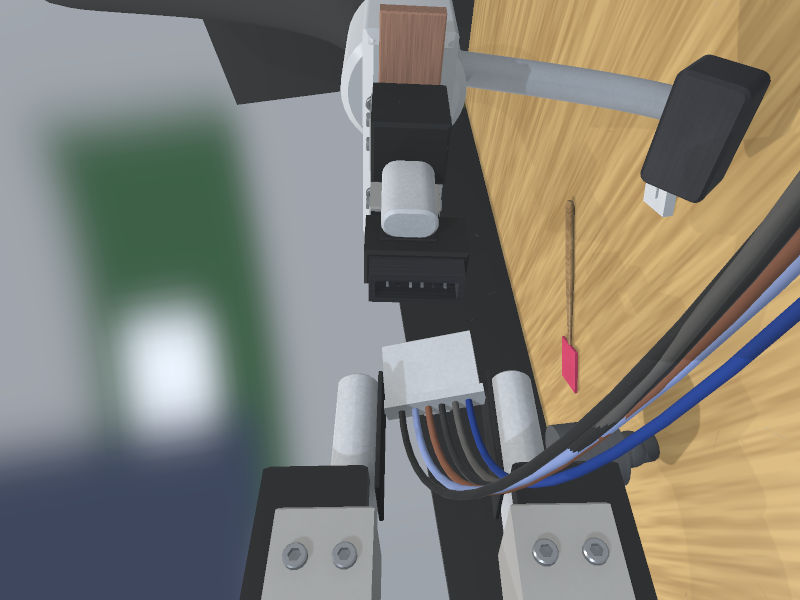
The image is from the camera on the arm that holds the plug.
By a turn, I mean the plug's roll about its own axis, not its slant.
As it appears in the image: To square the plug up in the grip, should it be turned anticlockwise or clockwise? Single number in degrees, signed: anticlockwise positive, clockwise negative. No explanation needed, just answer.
-10.8
